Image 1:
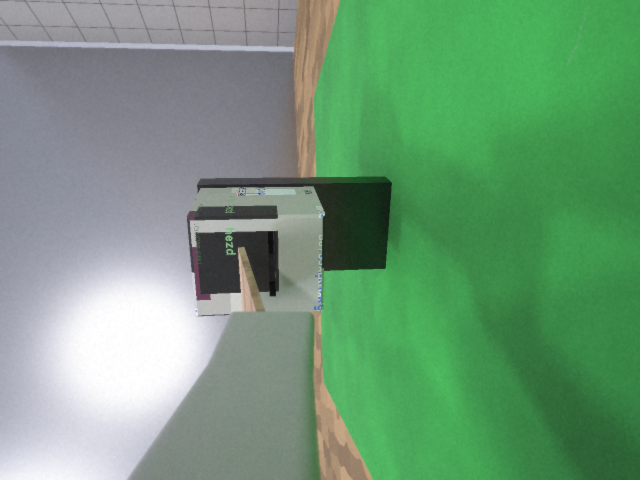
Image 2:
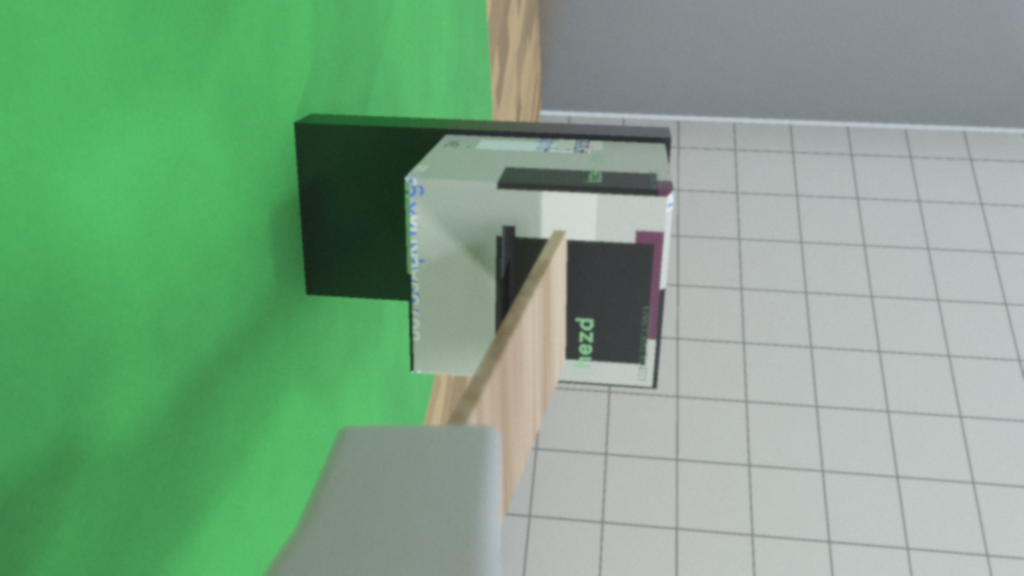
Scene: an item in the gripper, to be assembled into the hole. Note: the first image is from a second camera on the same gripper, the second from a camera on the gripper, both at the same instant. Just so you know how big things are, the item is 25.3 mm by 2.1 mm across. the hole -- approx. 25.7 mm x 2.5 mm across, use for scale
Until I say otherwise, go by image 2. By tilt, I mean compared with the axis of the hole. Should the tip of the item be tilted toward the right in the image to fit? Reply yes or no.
no
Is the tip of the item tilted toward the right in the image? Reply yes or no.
yes
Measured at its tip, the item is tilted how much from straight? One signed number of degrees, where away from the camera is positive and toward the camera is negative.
-6°
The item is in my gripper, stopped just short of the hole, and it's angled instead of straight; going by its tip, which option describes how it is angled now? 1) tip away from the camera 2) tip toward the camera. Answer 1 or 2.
2
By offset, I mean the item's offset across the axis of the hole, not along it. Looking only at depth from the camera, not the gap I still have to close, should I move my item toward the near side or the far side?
Toward the far side.
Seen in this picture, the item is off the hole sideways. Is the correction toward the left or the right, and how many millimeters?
Toward the left, 9 mm
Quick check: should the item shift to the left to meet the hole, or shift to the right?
It should shift to the left.
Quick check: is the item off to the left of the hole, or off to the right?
It's off to the right.
